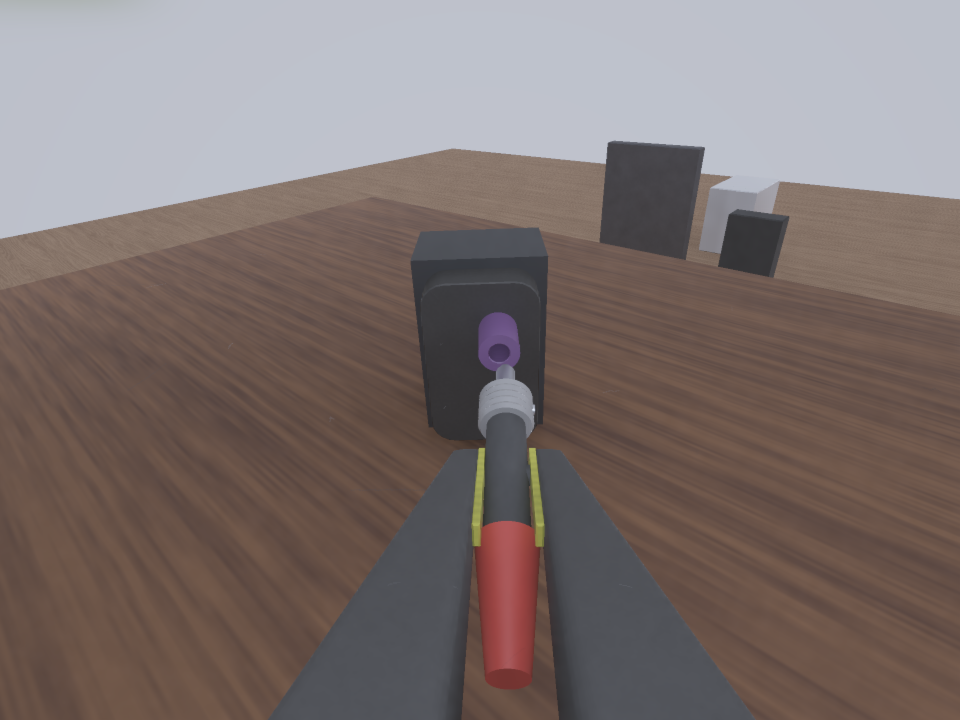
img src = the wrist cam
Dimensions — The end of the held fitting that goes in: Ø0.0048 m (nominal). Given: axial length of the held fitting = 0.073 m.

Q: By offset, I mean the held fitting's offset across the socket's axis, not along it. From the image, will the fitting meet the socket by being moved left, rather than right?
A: Yes
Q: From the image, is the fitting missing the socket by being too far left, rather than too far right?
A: No
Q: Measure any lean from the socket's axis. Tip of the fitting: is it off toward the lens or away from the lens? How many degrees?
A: Toward the lens, 5°
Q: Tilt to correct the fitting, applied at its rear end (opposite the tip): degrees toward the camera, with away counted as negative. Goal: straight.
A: 5°
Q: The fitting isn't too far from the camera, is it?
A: Yes, it is.
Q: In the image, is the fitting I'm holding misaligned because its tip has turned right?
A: Yes
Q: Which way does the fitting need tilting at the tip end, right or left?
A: Left
